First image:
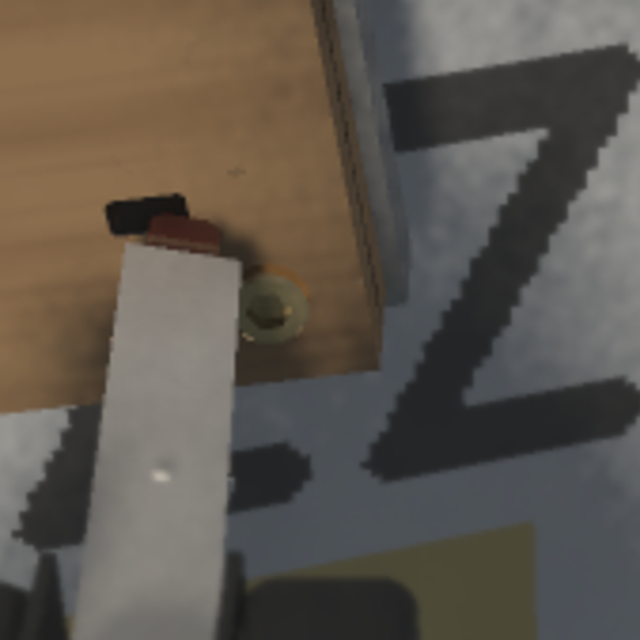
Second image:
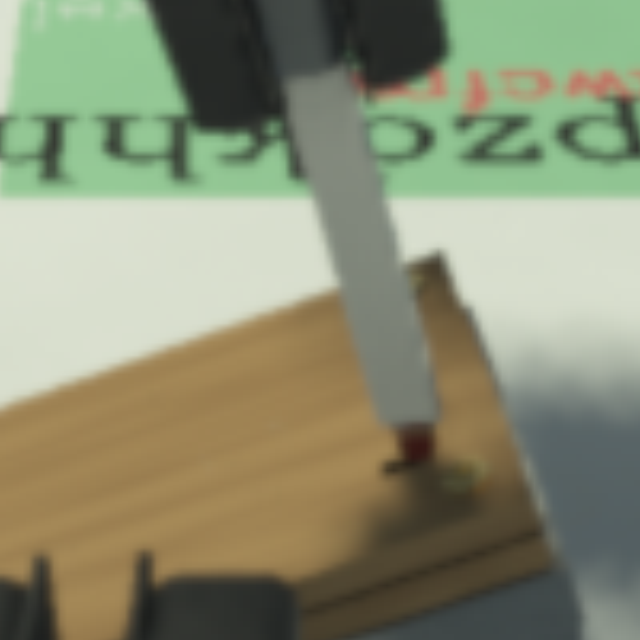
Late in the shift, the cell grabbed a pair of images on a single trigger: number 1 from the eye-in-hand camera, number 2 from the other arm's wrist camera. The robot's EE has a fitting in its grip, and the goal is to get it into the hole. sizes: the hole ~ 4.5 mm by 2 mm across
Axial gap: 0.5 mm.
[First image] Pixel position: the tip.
[185, 225]
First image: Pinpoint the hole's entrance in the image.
[147, 215]
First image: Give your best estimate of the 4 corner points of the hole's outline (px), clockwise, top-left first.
[103, 204], [183, 194], [190, 226], [112, 236]
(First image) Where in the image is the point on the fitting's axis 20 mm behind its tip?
[166, 412]
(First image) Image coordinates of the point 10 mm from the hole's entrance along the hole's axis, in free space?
[127, 307]
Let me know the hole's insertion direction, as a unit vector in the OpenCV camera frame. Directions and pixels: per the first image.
[0.03, -0.64, 0.77]
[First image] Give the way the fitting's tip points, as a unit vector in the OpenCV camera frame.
[-0.02, -0.62, 0.79]
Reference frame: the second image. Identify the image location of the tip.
[421, 456]
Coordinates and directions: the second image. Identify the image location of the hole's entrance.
[402, 463]
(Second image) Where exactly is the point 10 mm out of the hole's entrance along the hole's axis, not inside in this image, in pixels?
[374, 387]
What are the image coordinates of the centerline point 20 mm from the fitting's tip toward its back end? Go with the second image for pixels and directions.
[375, 292]
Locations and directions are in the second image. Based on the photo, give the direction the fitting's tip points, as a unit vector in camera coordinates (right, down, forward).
[0.25, 0.70, 0.67]
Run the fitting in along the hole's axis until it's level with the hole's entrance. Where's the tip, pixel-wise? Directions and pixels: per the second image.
[422, 460]
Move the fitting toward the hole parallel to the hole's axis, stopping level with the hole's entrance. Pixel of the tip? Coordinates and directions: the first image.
[186, 220]
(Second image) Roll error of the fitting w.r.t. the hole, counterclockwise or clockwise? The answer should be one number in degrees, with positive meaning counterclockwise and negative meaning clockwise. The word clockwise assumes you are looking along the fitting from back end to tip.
-19.6
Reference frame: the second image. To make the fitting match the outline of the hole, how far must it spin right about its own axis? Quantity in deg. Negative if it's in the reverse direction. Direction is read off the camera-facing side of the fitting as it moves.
19.6
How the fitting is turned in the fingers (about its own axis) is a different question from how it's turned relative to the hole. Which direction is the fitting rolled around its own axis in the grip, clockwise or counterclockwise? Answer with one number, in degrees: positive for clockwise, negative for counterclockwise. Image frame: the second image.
12.6
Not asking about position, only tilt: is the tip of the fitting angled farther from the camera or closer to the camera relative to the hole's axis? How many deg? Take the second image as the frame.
1.1 degrees closer
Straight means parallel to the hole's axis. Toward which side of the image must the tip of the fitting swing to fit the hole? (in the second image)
Right
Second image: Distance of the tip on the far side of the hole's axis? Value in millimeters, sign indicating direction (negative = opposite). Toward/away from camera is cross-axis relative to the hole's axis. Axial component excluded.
-0.7
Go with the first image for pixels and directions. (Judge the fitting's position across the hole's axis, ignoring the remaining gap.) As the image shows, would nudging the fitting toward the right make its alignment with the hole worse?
Yes
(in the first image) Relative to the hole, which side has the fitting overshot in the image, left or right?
Right
